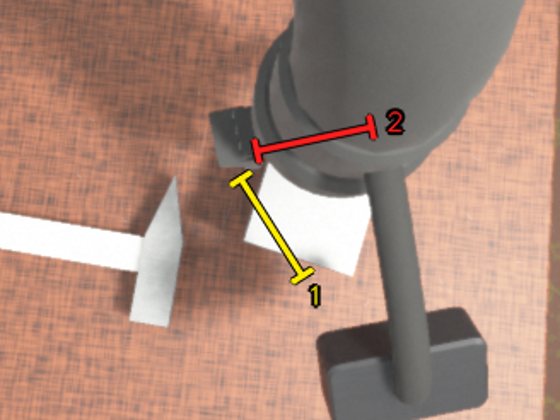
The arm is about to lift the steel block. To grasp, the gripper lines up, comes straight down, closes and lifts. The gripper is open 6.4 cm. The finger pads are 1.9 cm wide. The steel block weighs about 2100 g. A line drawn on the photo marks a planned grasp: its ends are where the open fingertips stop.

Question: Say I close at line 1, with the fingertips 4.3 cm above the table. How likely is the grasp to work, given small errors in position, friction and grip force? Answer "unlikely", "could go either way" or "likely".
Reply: unlikely
